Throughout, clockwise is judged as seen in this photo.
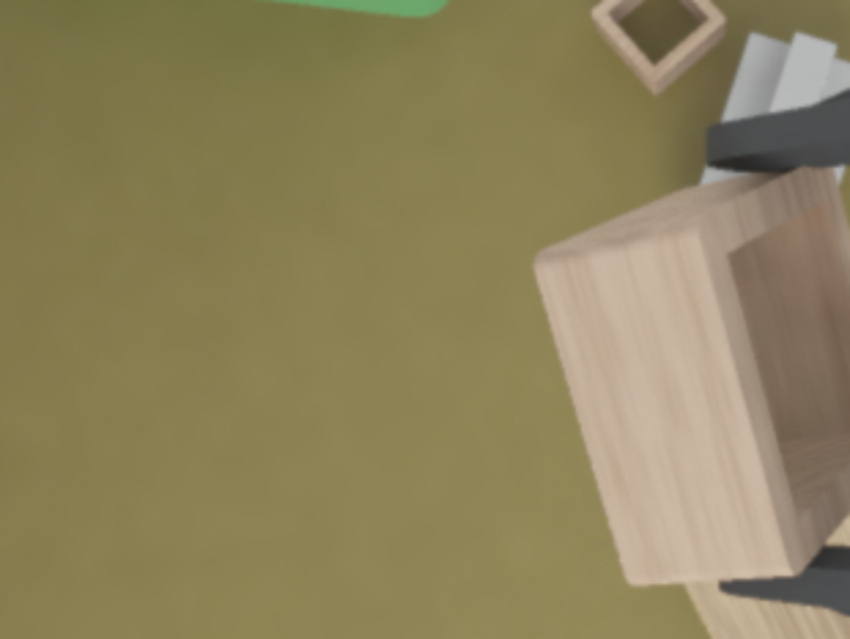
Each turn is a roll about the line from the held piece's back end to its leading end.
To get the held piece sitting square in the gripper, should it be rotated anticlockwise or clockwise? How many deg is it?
Clockwise, 16 degrees
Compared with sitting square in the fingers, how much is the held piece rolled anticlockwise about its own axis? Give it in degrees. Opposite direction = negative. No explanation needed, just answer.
16
